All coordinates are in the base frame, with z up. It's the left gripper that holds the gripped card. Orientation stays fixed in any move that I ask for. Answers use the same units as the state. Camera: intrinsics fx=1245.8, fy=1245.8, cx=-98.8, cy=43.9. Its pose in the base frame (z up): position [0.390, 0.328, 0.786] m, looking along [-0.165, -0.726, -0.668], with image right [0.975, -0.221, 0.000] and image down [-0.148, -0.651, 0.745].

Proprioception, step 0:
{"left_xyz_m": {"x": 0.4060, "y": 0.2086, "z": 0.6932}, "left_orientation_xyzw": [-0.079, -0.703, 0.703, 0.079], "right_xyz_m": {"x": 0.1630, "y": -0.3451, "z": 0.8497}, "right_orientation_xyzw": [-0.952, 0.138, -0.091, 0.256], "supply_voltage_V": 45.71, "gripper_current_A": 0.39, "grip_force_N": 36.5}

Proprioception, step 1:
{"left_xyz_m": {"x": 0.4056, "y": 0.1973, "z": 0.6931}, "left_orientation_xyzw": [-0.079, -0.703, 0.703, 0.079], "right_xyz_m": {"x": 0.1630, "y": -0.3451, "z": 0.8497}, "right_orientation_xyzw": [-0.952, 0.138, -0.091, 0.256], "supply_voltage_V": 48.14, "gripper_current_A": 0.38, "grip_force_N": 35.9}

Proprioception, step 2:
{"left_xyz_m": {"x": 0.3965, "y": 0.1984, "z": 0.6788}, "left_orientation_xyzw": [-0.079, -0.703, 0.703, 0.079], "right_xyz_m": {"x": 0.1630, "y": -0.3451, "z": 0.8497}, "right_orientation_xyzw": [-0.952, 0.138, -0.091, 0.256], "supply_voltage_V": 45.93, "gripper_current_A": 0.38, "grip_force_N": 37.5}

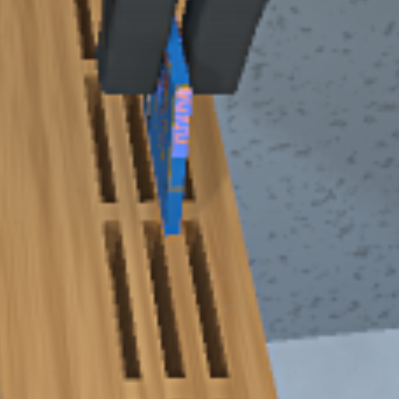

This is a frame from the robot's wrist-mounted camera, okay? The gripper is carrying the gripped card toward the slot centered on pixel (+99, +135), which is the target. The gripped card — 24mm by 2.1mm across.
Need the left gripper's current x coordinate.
0.3965
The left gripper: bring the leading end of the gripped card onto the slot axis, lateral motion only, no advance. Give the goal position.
{"x": 0.3886, "y": 0.1999, "z": 0.6721}
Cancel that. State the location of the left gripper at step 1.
{"x": 0.4056, "y": 0.1973, "z": 0.6931}
